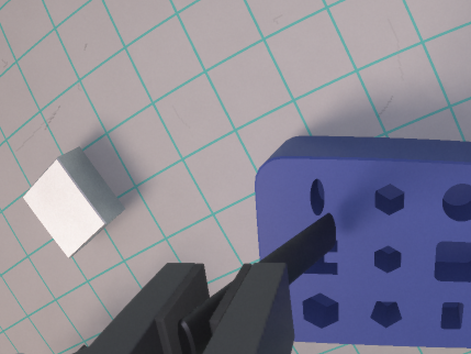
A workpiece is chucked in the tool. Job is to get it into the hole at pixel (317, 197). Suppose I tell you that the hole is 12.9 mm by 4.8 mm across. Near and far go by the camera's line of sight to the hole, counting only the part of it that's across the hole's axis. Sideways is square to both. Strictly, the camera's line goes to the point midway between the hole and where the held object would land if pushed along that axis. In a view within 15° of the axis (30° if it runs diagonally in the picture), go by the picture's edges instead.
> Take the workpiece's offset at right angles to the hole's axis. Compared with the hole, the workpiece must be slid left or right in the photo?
Left

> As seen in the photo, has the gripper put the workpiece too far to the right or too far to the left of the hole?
It has put it too far to the right.

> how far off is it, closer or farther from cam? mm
farther, 7.0 mm

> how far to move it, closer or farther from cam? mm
closer, 7.0 mm

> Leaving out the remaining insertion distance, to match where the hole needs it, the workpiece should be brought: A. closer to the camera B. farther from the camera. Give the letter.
A

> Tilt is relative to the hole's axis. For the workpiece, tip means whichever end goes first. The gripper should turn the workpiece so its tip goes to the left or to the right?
So the tip goes to the left.
